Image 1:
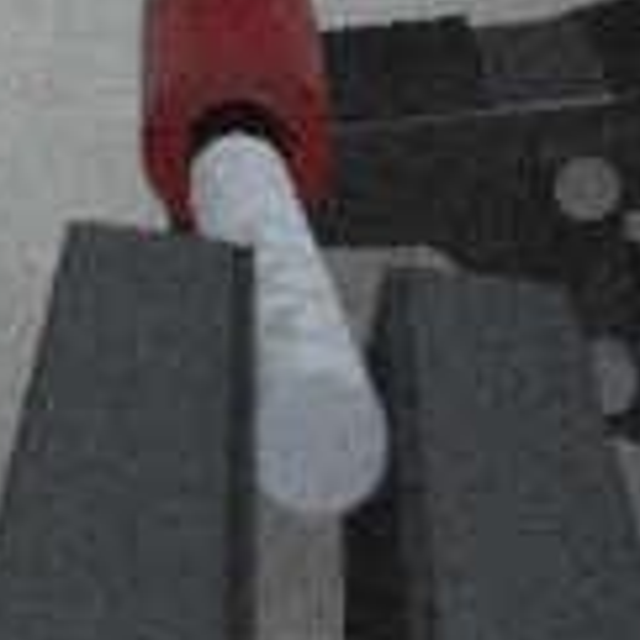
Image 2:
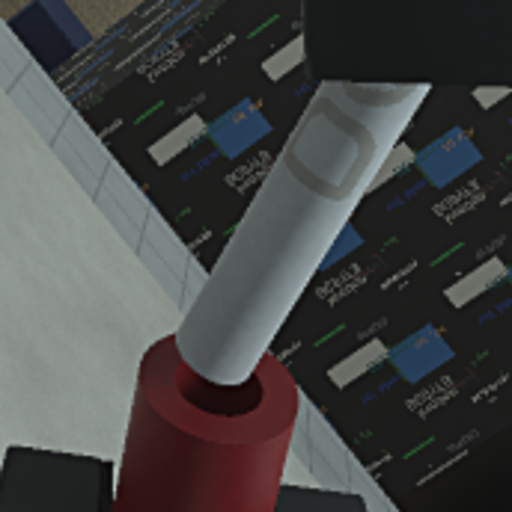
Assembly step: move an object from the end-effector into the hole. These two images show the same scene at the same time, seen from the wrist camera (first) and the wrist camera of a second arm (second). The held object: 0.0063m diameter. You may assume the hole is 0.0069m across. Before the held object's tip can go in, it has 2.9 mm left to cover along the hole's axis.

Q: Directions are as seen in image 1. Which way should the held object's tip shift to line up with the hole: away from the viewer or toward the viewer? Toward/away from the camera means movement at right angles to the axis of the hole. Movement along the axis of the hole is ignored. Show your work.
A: Image 1: tip at (238, 185), hole at (237, 149)
Image 2: tip at (213, 351), hole at (218, 384)
Let g be the gap along the axis, d the offset away from image 1's camera, and s the offset to the right in image 1
s ≈ -0.1 mm
In image 1 it looks 2.2 mm out along the axis: 0.48 g + 0.88 d = 2.2
In image 2 it looks 2.2 mm out along the axis: 0.77 g - 0.1 d - 0.63 s = 2.2
Solving: g = 2.9 mm, d = 0.9 mm
=> Toward

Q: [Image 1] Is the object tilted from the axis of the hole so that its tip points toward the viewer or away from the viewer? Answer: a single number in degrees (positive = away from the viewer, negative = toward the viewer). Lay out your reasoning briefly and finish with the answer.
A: If it were straight, the object would be seen about 29° from end-on
It's seen about 15° from end-on
Its back end leans 29 - 15 = 14° toward the viewer, so its tip points away from the viewer
=> 14

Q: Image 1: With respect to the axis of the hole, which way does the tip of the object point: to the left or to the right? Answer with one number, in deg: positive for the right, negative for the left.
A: -4
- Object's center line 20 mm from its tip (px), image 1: (268, 281)
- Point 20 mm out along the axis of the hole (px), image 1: (251, 328)
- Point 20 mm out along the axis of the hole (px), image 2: (267, 164)
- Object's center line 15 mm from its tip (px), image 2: (300, 208)
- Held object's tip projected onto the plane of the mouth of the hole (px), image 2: (207, 381)
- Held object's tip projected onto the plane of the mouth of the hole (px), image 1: (236, 162)

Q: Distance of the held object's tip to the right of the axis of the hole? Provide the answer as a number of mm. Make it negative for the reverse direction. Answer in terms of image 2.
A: -0.9

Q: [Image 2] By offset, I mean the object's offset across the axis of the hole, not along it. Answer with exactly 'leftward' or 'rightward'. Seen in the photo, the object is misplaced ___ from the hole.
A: leftward

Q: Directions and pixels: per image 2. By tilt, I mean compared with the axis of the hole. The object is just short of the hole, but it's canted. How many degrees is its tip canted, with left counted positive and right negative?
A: +15°

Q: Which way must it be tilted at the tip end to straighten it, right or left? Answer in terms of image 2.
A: right
